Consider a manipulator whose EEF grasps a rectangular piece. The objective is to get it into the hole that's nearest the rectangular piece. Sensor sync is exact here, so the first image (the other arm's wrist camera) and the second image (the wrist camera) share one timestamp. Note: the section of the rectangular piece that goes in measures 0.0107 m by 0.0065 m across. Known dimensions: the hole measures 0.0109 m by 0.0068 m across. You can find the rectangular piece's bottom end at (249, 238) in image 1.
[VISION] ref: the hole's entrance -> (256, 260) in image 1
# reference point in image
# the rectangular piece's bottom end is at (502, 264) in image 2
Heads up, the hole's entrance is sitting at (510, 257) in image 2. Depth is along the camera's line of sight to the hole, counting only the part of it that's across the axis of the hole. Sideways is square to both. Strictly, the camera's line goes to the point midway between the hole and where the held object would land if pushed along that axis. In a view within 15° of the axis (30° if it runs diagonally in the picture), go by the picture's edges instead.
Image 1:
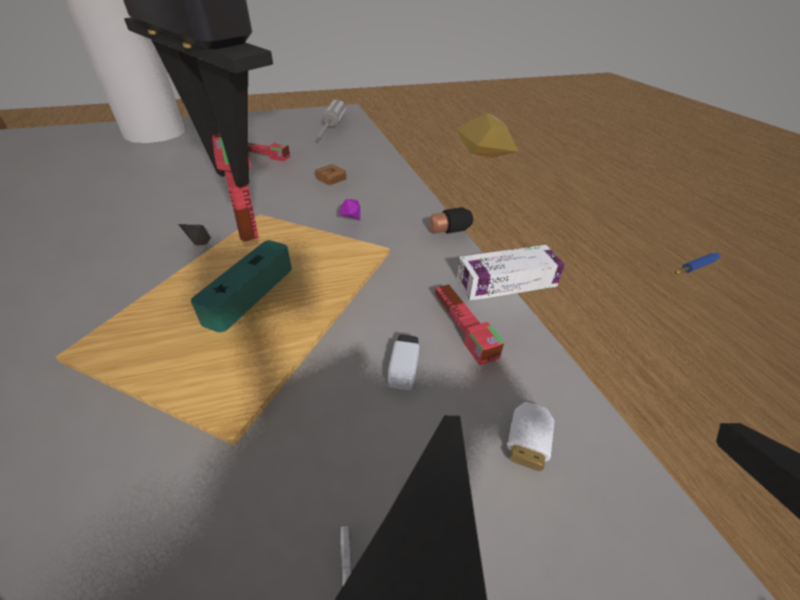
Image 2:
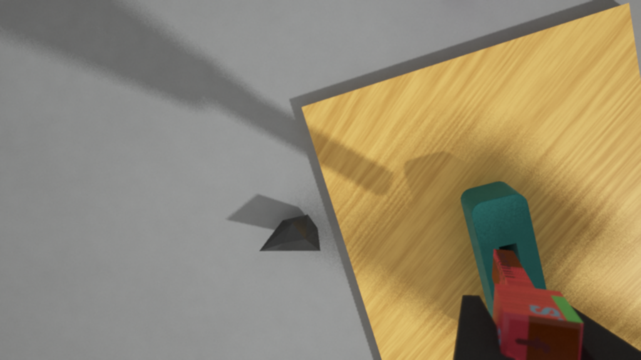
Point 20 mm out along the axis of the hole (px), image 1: (249, 235)
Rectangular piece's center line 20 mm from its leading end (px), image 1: (243, 210)
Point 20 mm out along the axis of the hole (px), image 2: (529, 281)
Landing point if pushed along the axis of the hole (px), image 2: (492, 249)
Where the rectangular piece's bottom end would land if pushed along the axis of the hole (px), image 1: (253, 254)

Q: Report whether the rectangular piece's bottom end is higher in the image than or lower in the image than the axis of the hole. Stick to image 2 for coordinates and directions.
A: Higher

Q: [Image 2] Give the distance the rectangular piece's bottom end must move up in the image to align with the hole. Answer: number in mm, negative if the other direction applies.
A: -2.8

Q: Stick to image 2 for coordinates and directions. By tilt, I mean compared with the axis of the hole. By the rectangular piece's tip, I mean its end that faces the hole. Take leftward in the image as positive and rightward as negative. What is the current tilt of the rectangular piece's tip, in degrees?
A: -11°

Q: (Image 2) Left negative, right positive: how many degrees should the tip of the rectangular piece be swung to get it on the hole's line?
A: -11°

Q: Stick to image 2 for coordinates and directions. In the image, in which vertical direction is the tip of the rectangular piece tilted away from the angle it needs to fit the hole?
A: Down

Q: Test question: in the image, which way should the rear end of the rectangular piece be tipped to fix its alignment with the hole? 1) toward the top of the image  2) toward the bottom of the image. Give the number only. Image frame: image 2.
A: 2

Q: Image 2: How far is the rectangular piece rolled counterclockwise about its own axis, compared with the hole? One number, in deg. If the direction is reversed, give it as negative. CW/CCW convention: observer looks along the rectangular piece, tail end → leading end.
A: -17

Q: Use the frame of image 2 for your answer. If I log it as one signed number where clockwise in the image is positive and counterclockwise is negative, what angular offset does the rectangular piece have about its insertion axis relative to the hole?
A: 17°

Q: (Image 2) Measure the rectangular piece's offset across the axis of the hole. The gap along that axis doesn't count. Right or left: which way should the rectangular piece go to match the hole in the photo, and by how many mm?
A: Right, 7.3 mm

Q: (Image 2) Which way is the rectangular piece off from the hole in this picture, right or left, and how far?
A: Left, 7.3 mm
